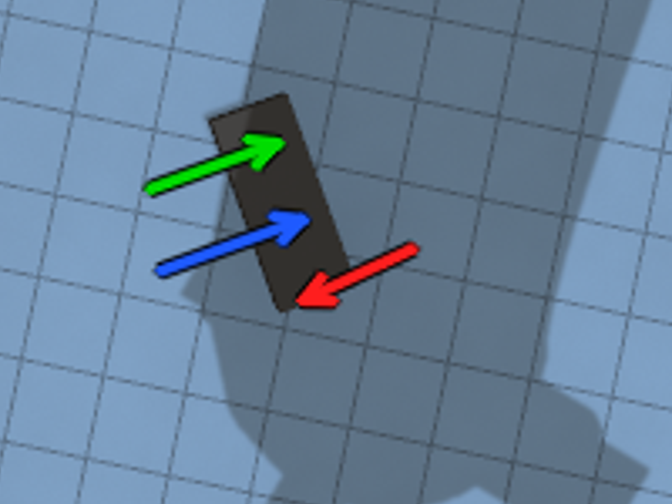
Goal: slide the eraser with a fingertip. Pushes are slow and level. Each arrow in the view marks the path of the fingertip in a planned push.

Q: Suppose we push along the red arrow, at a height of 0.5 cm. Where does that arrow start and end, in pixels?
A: From (412, 249) to (303, 300)

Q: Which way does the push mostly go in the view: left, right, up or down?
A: left

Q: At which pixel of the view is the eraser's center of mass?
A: (281, 201)

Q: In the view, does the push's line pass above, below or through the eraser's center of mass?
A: Below it

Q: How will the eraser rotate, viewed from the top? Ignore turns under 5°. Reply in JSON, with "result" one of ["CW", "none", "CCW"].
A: {"result": "CW"}
